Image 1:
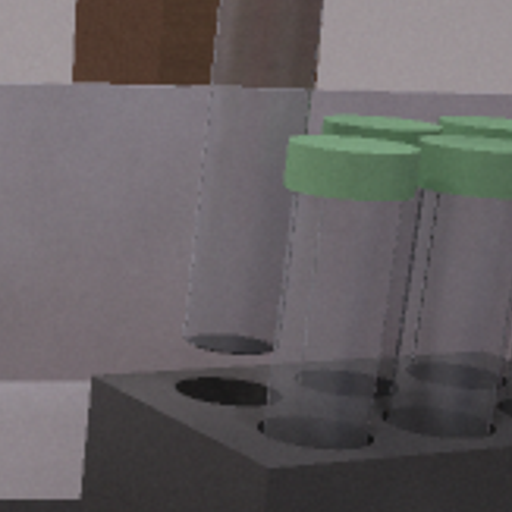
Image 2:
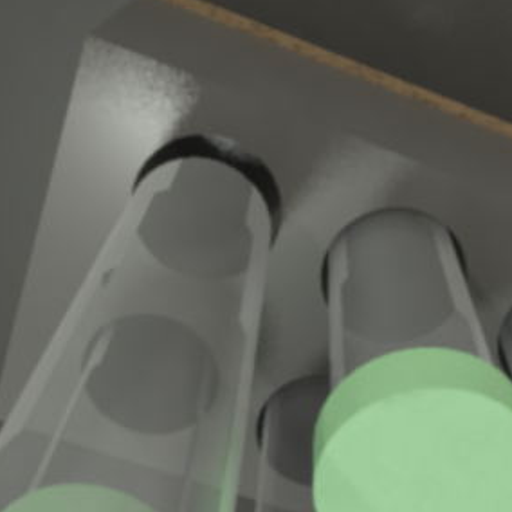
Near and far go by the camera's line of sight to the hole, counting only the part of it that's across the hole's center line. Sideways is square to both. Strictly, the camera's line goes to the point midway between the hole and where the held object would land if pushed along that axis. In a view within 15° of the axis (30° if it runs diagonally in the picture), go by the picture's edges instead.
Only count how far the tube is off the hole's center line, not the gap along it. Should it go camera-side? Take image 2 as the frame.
No.
